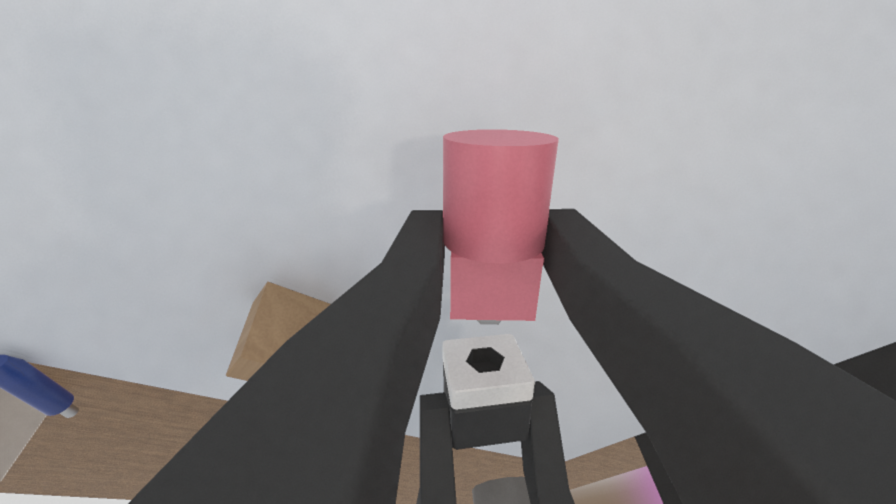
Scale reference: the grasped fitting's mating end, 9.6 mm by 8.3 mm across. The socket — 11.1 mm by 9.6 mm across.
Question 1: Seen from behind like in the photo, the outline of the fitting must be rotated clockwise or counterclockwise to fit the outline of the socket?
counterclockwise
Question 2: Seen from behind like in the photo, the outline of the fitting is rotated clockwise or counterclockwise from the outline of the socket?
clockwise
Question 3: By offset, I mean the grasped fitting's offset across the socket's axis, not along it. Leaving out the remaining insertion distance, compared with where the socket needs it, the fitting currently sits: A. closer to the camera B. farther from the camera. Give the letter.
A
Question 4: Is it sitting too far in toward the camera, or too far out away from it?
Too far in toward the camera
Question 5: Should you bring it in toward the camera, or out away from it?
Out away from it
